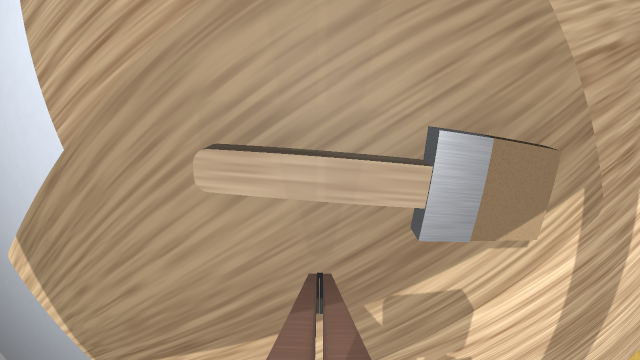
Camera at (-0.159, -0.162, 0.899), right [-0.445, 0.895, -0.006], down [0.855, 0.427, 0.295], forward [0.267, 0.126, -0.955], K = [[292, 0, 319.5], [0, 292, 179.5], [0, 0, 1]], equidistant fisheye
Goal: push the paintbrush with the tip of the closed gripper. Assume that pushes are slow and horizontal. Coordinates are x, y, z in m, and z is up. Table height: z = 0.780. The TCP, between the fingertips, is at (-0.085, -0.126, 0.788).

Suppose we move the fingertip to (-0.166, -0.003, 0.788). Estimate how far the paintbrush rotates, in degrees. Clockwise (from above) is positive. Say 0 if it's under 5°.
0

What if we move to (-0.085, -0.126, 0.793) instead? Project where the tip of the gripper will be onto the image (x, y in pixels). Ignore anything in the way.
(319, 287)
